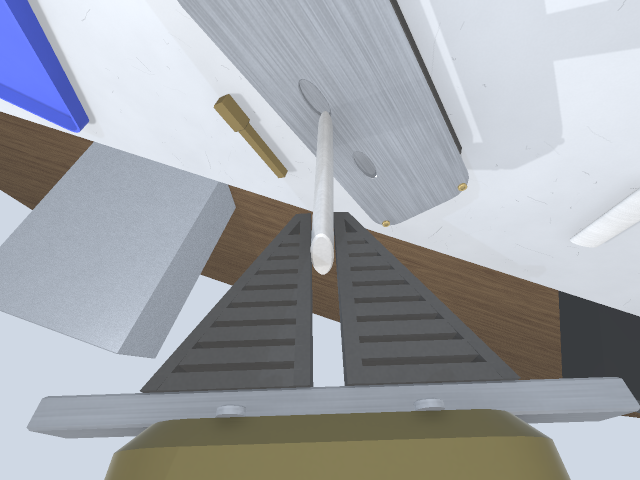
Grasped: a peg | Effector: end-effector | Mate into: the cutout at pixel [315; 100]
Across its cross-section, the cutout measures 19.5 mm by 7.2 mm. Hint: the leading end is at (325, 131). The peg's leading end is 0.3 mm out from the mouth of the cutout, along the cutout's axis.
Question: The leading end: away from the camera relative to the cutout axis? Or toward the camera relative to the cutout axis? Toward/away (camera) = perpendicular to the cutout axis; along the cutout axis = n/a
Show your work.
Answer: Leading end at (325, 131), cutout at (315, 100)
Gap along the axis ≈ 0.3 mm
Pushed straight in, it lands at (325, 130)
Its miss has a component of 30.7 px away from the camera
Scale that way ≈ 2.2 px/mm
Offset = 30.7 / 2.2 = 14.0 mm
=> Away
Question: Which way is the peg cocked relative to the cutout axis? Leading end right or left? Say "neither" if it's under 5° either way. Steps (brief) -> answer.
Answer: Leading end at (325, 131)
50 mm back along its center line: (323, 203)
If it were straight, that would be at (328, 203)
The difference has a component of 5.0 px left
At about 2.87 px/mm, that's 5.0 / 2.87 = 1.7 mm
Its tail end leans asin(1.7 / 50) = 2° that way, so its leading end points right
=> neither
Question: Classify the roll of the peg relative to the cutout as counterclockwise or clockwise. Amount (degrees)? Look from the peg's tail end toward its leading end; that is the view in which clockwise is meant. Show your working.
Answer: Across its leading end, its midline runs from (319, 131) to (331, 130)
Matched to the cutout, that would run from (320, 134) to (330, 127)
So it's rolled about 35° clockwise
=> 35° clockwise
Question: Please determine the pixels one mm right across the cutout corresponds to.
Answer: 2.3
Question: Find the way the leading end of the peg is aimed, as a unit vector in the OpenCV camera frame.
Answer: [0.03, -0.75, 0.66]
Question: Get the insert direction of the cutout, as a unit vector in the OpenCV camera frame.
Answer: [-0.01, -0.75, 0.66]
